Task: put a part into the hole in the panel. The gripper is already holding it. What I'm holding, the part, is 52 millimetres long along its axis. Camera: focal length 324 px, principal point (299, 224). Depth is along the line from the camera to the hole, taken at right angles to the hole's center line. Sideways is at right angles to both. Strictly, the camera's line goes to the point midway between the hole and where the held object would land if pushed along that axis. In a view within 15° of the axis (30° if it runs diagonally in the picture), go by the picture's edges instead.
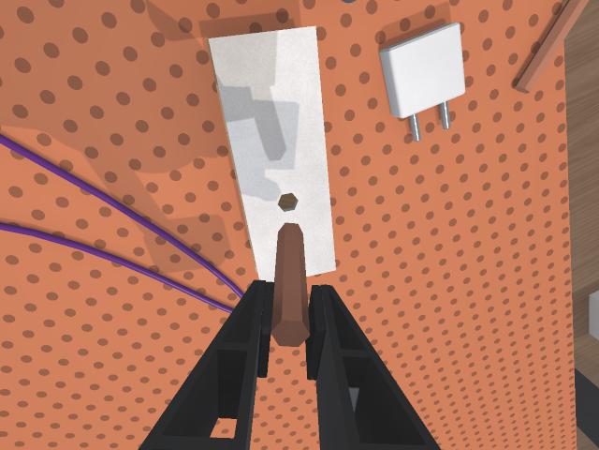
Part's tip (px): (290, 232)
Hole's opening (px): (288, 202)
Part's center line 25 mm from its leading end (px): (290, 270)
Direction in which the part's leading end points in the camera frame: [-0.02, -0.45, 0.89]
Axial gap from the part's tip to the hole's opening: 30.6 mm
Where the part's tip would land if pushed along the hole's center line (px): (279, 204)
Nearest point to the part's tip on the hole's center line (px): (301, 230)
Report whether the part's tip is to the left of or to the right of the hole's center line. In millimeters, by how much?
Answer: Left, 4.3 mm
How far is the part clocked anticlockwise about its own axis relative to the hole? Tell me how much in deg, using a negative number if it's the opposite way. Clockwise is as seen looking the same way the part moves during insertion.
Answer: -13
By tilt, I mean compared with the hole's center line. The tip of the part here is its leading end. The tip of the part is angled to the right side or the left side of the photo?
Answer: It is angled to the right side.
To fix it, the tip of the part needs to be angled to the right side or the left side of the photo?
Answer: It needs to be angled to the left side.
